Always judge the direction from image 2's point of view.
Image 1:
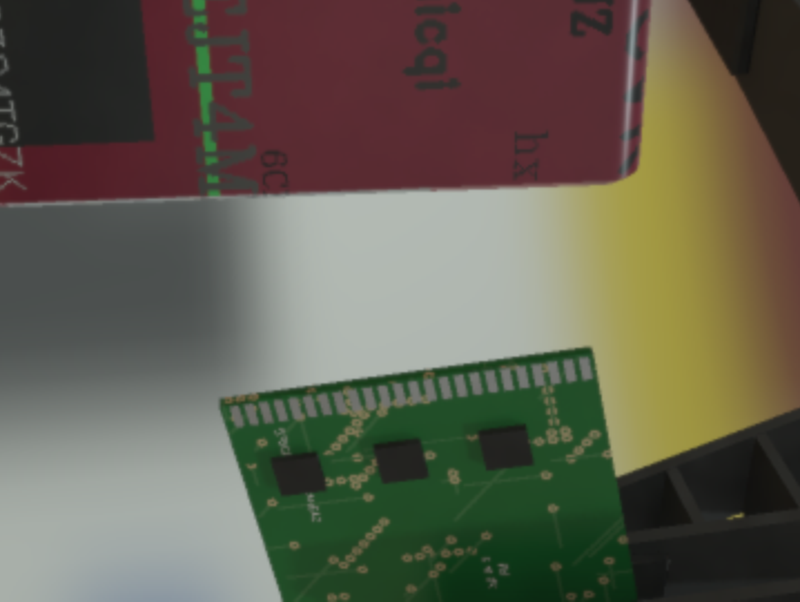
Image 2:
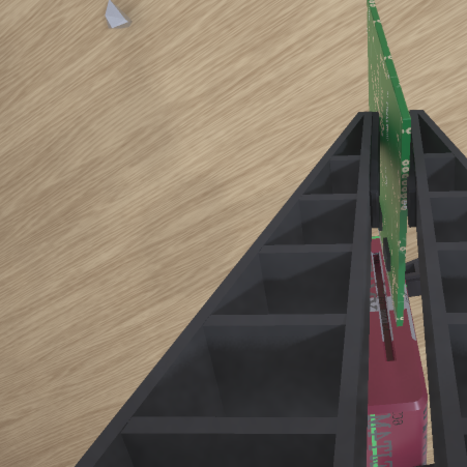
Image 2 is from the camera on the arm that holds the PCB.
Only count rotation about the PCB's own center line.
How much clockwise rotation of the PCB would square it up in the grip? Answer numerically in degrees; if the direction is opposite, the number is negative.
8.4
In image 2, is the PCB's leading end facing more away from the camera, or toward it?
away
